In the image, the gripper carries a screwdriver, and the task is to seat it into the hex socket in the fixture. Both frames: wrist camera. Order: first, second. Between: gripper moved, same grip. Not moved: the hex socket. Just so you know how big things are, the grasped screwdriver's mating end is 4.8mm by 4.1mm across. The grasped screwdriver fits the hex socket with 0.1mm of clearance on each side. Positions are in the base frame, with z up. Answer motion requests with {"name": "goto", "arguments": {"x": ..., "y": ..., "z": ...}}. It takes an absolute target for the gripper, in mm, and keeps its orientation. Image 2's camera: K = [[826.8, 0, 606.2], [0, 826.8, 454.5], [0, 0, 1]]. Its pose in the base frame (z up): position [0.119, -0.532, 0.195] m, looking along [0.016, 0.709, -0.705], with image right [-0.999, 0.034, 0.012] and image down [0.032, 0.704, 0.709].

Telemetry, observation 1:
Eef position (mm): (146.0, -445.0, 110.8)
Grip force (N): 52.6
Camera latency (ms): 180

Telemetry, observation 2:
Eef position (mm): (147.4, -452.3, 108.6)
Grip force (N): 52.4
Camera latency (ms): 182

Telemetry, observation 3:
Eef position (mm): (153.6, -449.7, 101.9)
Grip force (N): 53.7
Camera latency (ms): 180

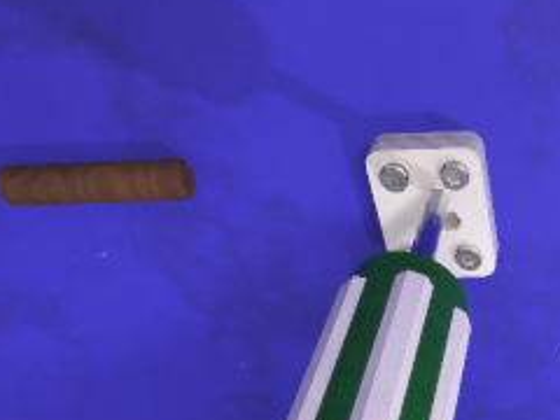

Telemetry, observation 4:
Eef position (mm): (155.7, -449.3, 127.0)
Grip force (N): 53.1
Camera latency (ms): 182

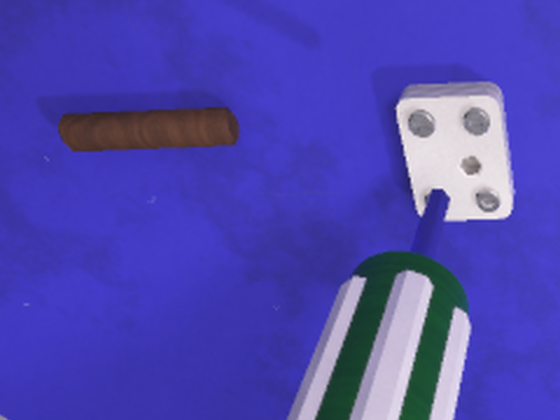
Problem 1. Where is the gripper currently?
(155.7, -449.3, 127.0)
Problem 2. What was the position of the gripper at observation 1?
(146.0, -445.0, 110.8)
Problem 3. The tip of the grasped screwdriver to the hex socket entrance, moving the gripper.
{"name": "goto", "arguments": {"x": 153.4, "y": -442.1, "z": 98.4}}
